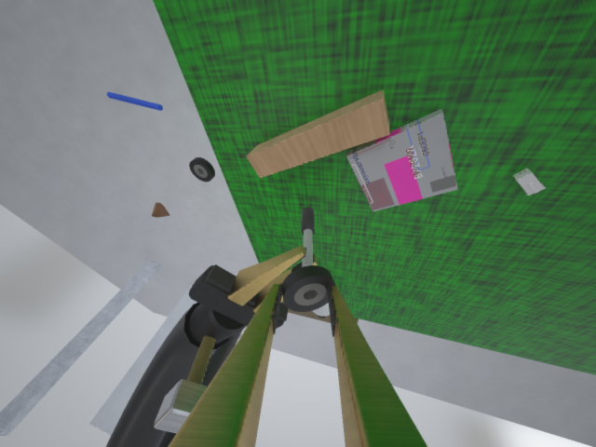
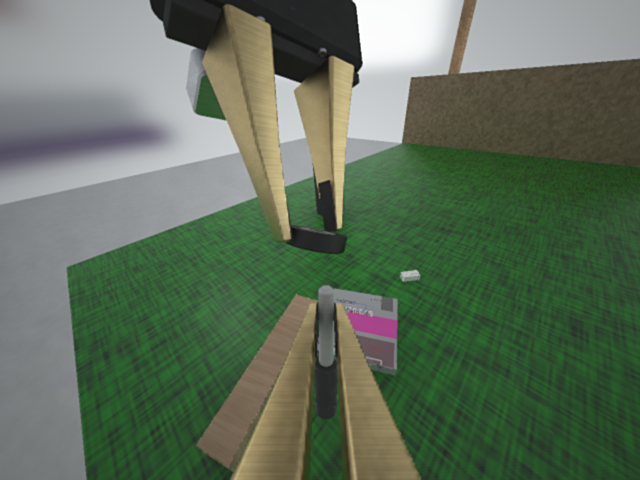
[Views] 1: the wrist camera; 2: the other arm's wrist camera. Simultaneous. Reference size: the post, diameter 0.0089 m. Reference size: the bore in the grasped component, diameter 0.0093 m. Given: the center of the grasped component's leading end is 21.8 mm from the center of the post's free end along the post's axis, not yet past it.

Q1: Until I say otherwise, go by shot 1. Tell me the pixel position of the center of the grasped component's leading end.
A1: [306, 283]
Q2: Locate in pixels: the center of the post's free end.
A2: [307, 270]
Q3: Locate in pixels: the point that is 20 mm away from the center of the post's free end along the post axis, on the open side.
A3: [307, 290]
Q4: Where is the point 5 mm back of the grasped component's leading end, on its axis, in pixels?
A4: [308, 289]
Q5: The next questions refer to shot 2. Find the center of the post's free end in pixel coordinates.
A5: [326, 287]
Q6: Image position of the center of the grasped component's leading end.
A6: [314, 246]
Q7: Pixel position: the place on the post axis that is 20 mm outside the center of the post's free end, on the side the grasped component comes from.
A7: [326, 253]
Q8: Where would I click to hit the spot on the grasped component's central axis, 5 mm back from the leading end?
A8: [315, 238]
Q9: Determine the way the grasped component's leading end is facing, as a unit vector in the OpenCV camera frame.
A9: [-0.19, 0.97, 0.12]
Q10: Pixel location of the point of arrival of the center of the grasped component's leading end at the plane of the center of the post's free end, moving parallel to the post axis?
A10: [314, 281]
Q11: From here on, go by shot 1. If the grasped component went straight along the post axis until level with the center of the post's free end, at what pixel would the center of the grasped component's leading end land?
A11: [307, 261]
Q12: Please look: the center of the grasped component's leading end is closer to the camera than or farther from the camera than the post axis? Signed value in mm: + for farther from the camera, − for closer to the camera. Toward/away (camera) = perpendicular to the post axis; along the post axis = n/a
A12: -9.7
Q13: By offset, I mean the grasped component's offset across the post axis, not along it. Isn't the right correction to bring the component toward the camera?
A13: No
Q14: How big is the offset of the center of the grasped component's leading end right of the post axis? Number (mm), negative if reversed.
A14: -0.2
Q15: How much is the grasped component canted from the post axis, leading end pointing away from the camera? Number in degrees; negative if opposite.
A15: -0.6
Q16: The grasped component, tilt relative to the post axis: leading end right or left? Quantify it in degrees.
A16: Left, 14.7 deg
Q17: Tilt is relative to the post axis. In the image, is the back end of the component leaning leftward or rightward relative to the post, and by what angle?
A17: Rightward, 14.7°
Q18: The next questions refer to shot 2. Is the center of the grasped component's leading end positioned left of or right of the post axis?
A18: Left
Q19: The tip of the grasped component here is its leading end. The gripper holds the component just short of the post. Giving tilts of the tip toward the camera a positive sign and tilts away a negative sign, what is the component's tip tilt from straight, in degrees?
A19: +9.4°
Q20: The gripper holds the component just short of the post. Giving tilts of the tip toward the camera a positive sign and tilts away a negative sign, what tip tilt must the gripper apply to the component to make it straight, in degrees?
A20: -9.4°
